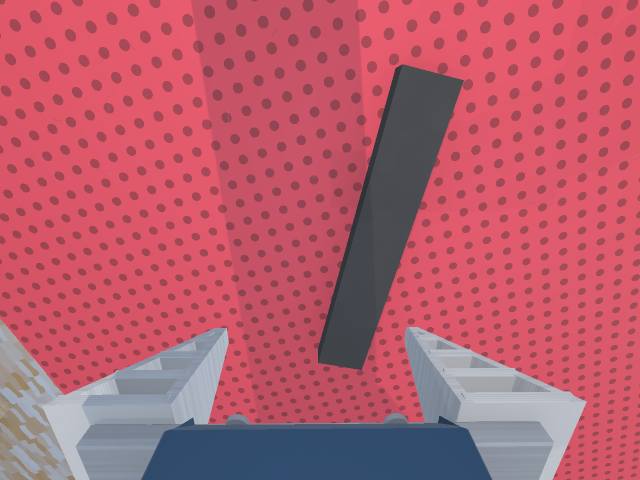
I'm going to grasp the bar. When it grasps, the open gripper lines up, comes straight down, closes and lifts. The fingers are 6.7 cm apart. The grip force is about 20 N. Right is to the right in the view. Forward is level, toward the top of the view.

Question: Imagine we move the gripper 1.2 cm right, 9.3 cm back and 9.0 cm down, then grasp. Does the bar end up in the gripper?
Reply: Yes.

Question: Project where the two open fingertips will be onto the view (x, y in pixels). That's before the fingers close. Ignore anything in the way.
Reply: [288, 357] and [377, 356]

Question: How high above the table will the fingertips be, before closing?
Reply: 1.0 cm
